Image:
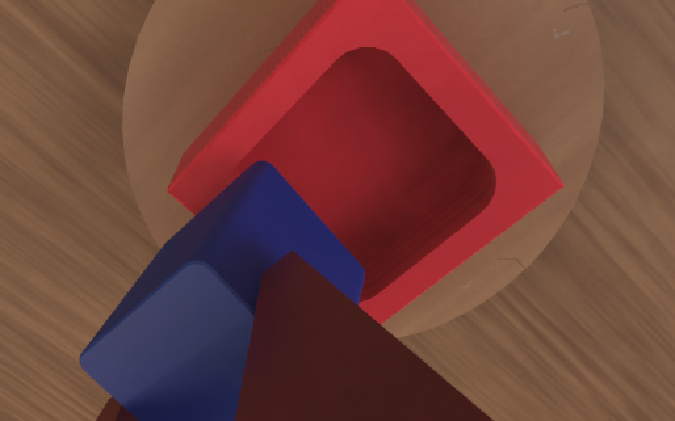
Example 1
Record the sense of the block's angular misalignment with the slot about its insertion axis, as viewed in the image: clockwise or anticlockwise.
clockwise
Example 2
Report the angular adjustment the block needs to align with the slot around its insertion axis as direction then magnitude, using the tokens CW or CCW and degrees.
CCW 3
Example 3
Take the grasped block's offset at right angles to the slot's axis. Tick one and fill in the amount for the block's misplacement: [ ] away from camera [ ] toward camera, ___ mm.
Away from camera, 11.0 mm
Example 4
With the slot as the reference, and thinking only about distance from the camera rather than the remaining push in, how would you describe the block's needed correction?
Closer to the camera
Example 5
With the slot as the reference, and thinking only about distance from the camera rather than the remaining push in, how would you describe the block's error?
Further from the camera than the target
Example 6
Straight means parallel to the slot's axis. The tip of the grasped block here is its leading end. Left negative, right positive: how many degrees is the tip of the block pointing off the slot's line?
8°
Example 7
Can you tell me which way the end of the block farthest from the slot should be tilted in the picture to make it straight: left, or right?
Right
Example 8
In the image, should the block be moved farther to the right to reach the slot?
Yes
